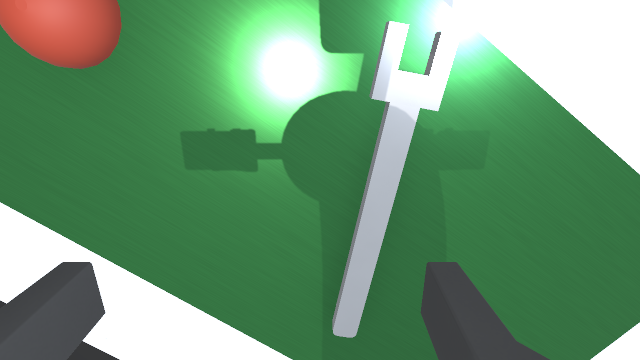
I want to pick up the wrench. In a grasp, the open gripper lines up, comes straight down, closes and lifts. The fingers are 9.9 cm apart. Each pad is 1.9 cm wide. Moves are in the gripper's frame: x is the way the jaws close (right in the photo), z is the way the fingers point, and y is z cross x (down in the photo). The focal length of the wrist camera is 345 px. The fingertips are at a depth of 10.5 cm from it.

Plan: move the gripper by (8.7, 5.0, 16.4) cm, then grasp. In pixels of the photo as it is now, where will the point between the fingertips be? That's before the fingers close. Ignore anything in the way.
(407, 208)

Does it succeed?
Yes

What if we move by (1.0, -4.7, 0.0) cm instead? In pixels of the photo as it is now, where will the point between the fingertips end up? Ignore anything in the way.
(286, 136)
